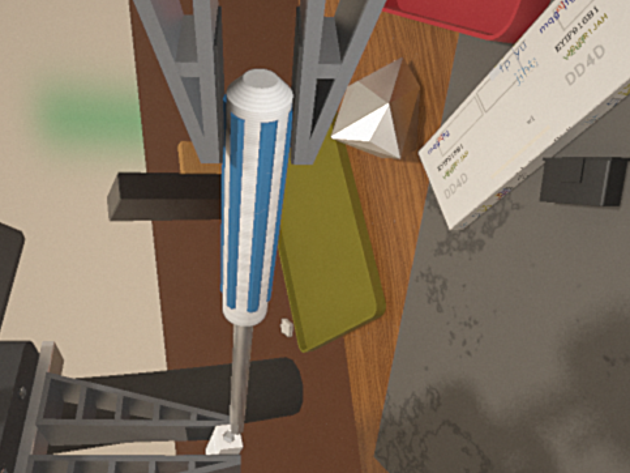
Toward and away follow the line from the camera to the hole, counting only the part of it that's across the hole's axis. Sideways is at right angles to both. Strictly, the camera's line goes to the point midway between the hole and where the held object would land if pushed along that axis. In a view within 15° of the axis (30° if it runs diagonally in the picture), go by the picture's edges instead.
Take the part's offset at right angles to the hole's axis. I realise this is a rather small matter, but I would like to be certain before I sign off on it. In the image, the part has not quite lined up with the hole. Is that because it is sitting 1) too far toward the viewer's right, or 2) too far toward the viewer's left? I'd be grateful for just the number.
1

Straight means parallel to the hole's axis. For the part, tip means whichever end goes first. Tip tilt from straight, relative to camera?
5° away from the camera.

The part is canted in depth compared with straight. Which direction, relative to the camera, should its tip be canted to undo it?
Toward the camera

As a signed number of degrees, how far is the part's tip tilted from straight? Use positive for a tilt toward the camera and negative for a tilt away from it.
-5°

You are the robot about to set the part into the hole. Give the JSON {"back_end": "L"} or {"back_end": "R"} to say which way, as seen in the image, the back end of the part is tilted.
{"back_end": "L"}

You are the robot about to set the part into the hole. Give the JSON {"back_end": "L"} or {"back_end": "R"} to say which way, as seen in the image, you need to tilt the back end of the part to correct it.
{"back_end": "R"}

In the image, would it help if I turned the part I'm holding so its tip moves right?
No

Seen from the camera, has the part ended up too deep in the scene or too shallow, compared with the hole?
Too shallow
